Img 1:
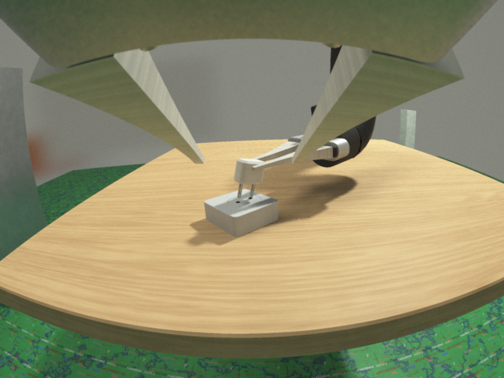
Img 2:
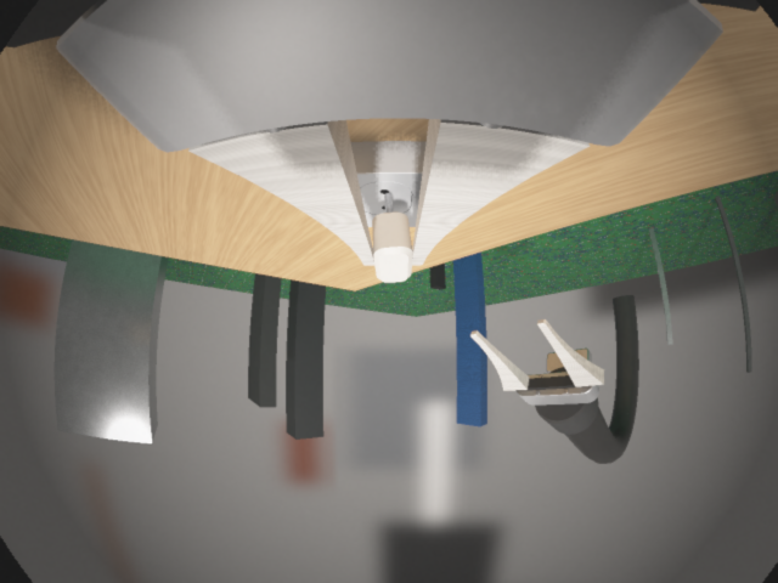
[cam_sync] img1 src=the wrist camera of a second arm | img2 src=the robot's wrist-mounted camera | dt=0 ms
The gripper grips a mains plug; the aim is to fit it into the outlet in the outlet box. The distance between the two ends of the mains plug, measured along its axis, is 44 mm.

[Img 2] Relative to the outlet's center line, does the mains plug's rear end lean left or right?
right

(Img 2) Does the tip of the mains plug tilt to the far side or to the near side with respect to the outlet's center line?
far side

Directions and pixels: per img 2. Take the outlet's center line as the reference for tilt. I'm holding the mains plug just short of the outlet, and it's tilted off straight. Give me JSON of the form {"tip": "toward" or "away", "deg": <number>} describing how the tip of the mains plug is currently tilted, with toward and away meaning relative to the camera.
{"tip": "away", "deg": 12}

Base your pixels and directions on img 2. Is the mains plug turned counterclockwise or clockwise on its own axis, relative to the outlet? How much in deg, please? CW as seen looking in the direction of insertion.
0°

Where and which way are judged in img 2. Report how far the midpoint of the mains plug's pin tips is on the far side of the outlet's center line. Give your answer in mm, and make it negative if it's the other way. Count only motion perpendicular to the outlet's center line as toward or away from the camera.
-0.1
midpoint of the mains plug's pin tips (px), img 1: (245, 197)
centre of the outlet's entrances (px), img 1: (244, 200)
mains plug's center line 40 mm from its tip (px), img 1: (251, 163)
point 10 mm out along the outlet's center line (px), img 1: (243, 192)
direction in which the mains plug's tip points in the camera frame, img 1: [-0.17, 0.96, 0.24]
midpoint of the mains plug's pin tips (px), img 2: (388, 206)
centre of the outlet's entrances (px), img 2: (385, 200)
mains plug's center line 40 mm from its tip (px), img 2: (393, 262)
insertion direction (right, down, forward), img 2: [0.00, -0.98, 0.21]
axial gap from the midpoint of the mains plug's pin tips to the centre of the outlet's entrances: 4.4 mm
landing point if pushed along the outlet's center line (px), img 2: (388, 200)
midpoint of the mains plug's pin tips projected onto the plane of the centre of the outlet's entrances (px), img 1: (245, 200)

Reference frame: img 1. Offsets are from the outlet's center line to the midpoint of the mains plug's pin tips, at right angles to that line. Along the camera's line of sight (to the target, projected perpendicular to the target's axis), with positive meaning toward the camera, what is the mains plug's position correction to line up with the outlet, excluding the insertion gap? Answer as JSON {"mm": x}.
{"mm": -1.6}

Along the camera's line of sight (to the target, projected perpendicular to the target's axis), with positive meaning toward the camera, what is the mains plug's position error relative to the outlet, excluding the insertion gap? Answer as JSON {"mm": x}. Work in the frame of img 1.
{"mm": 1.6}
